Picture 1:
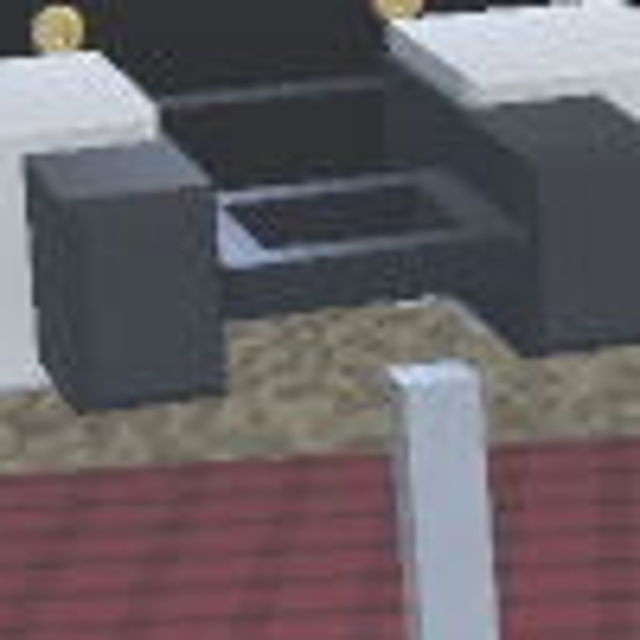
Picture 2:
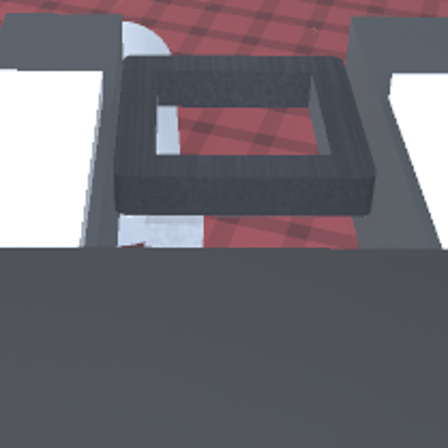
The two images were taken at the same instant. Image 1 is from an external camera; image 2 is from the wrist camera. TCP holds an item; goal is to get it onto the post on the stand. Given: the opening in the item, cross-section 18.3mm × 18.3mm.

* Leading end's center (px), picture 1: (344, 269)
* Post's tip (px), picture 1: (432, 372)
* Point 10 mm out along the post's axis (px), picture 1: (424, 264)
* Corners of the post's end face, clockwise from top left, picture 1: (386, 369), (460, 360), (479, 375), (404, 385)
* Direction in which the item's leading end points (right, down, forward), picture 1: [0.04, 0.97, 0.25]
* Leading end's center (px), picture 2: (237, 148)
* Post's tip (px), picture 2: (175, 206)
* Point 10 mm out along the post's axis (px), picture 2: (176, 137)
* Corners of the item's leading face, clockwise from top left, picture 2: (124, 89), (338, 91), (373, 218), (113, 217)
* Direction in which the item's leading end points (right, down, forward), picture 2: [-0.01, 0.86, 0.51]
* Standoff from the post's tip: 10 mm
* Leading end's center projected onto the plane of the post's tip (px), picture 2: (232, 217)
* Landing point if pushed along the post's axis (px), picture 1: (353, 378)
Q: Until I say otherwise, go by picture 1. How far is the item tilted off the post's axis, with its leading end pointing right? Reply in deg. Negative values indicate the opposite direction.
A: -1
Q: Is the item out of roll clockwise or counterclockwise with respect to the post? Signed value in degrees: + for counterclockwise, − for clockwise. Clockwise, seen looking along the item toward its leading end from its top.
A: +1
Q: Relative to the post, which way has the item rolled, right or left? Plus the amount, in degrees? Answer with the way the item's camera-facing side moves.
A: Right, 1 degree
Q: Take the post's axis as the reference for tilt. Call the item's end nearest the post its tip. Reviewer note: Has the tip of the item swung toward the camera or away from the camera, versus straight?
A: The tip has swung 3° away from the camera.
